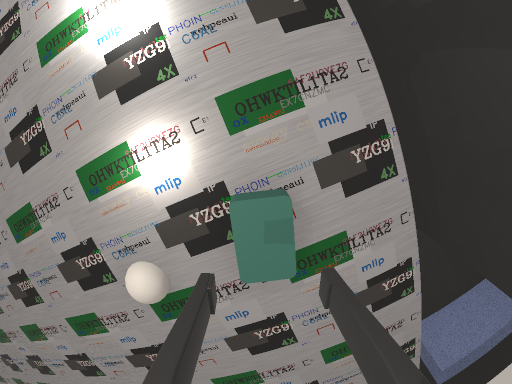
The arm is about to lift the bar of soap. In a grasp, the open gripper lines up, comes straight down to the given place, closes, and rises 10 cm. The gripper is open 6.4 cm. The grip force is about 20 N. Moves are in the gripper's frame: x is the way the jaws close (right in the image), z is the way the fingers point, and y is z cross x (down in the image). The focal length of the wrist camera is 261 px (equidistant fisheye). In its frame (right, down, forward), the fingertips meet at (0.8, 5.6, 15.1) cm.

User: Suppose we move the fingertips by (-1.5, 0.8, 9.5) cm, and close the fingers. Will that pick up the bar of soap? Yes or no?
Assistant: No

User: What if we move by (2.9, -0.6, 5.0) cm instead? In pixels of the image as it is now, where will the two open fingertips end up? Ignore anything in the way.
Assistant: (259, 242) and (339, 237)

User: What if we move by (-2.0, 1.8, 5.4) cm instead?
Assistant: (200, 266) and (277, 265)

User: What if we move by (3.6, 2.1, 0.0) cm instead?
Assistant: (275, 310) and (366, 300)

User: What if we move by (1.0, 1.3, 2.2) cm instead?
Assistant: (234, 283) and (324, 279)
